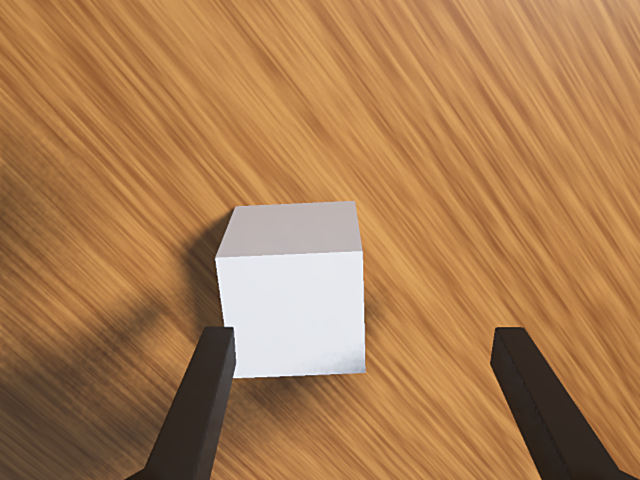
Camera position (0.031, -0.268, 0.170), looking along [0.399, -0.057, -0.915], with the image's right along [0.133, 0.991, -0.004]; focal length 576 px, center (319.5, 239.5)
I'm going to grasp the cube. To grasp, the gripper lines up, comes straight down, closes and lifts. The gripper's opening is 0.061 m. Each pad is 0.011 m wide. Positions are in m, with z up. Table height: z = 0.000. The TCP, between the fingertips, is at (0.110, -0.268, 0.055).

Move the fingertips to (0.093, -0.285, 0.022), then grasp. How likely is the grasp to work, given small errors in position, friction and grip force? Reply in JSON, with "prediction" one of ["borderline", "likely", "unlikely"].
{"prediction": "likely"}

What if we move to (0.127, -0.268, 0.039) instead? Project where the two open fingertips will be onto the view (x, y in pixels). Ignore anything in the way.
(256, 362) and (478, 363)

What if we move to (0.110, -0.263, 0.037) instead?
(265, 305) and (495, 305)

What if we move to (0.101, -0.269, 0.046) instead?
(230, 292) and (479, 293)

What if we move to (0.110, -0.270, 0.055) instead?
(227, 346) and (484, 347)
